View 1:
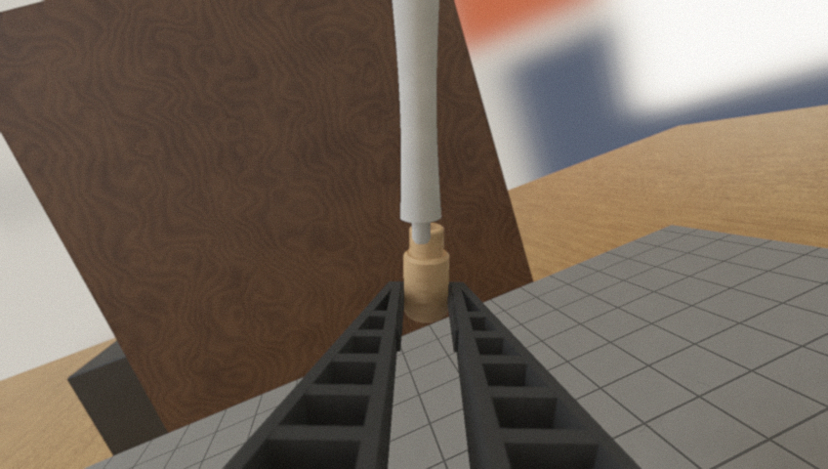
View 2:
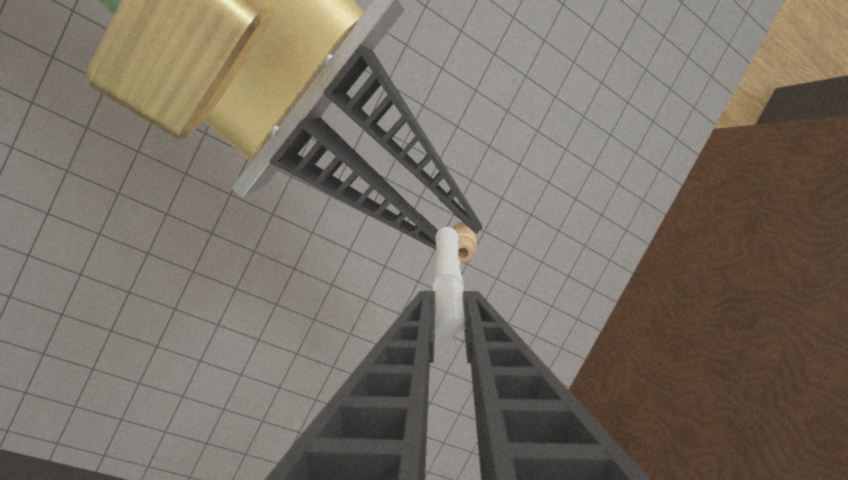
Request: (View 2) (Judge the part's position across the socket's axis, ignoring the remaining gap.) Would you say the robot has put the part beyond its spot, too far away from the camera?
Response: No
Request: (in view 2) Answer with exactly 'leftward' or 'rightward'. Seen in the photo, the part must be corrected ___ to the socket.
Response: rightward
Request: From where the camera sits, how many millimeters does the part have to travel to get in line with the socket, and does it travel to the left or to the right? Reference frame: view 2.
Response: 6.6 mm, to the right
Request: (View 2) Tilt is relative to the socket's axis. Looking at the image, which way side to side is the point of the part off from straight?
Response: Left
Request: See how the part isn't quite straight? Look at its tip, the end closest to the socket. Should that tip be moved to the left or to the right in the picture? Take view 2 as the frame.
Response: Right
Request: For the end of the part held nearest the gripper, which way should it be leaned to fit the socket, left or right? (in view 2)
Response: left
